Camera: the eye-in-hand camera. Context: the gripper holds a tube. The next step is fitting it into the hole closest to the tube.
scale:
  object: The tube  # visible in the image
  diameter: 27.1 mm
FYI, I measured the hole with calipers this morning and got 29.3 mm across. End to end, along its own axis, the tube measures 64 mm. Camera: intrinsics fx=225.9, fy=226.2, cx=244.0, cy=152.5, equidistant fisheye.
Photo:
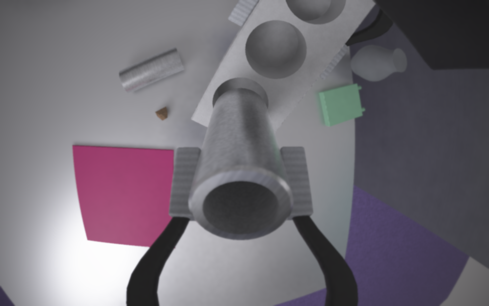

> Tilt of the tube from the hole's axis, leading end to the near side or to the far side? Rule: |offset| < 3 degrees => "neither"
Far side
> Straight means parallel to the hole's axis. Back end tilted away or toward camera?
toward
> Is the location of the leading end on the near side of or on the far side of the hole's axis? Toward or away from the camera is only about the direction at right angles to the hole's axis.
Far side
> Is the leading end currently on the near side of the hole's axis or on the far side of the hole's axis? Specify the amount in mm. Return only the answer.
2 mm to the far side
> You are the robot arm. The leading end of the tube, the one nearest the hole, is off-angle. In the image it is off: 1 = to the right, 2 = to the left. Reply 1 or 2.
2
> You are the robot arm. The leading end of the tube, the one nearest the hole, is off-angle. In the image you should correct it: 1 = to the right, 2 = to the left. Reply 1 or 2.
1
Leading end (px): [240, 114]
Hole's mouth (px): [240, 104]
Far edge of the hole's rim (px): [238, 127]
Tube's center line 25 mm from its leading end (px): [240, 137]
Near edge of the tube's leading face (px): [242, 88]
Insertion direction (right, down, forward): [0.02, -0.61, 0.79]
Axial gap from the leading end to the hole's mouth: 7 mm
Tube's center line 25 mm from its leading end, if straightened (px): [238, 143]
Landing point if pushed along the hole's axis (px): [240, 107]
